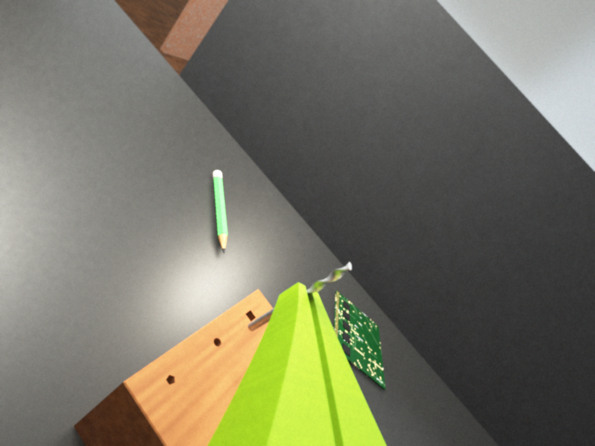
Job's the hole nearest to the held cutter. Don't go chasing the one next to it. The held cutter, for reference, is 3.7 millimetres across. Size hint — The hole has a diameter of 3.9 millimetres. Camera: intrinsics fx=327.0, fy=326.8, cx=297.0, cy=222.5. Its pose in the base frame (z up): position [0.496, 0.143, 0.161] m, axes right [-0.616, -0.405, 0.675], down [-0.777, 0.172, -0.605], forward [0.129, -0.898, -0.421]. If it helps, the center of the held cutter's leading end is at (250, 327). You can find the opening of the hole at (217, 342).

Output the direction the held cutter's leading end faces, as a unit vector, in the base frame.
[0.07, -0.08, -0.99]
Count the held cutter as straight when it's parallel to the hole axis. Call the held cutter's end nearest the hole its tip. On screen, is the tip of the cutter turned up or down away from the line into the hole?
up
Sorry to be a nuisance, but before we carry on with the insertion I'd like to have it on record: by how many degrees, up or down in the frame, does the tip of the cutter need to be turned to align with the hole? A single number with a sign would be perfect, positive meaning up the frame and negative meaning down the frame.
-4°
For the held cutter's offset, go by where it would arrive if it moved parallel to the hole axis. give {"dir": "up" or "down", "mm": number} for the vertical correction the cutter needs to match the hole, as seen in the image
{"dir": "up", "mm": 3.8}
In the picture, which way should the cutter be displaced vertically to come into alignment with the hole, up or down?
Up
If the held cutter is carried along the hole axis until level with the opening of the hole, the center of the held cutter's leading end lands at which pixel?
(227, 345)
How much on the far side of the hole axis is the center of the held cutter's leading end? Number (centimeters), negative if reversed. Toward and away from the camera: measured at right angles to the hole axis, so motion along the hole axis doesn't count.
0.33
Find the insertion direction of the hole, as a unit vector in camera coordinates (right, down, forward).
[-0.68, 0.61, 0.42]
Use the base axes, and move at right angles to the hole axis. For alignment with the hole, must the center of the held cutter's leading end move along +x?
yes
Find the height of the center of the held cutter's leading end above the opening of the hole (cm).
1.75
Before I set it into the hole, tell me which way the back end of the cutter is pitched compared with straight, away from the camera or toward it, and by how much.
Toward the camera by 5°
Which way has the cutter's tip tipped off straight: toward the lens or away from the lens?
Away from the lens, by 5°.
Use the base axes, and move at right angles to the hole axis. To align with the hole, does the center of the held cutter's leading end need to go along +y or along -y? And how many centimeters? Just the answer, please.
0.33 cm +y
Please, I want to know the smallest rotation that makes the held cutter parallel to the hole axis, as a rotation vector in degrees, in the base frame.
[5, 4, 0]
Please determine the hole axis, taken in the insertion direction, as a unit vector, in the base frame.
[0.00, 0.00, -1.00]
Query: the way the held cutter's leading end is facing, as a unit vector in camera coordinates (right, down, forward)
[-0.68, 0.54, 0.50]
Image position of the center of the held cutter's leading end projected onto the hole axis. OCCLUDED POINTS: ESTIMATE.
(241, 323)
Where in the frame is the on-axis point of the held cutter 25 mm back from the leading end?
(289, 303)
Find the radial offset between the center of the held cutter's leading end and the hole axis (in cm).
0.51
